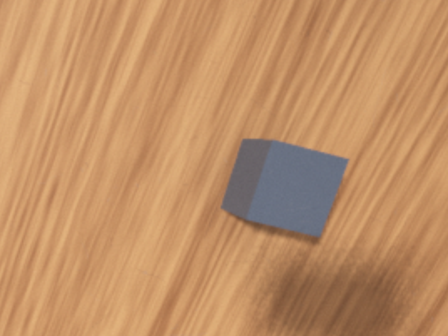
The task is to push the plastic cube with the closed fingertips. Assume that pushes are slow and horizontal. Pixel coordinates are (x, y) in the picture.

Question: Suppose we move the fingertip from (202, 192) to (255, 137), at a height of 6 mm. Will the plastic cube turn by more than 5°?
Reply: Yes
